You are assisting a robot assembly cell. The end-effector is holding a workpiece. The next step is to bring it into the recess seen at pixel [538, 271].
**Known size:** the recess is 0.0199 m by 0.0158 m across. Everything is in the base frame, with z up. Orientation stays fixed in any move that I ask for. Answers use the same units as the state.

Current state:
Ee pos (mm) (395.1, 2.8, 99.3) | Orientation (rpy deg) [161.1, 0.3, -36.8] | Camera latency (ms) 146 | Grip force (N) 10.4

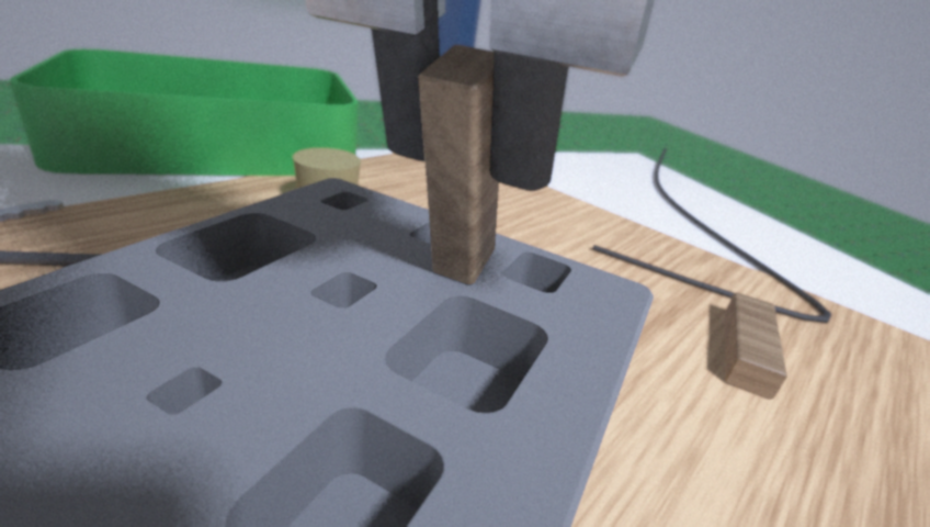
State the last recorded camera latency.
146 ms
